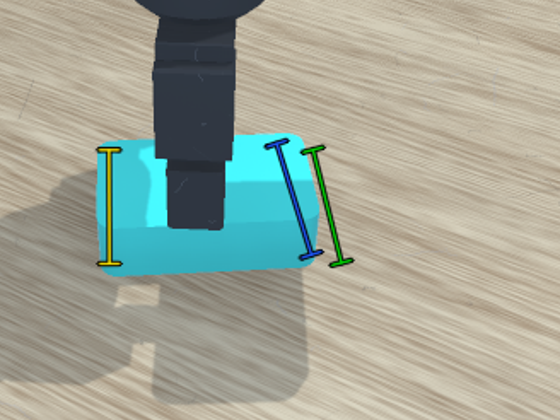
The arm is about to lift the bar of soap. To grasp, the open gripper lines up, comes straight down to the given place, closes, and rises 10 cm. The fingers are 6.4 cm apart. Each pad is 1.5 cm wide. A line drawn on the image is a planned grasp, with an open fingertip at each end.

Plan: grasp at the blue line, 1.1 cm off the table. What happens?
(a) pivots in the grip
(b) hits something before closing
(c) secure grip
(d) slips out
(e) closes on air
c
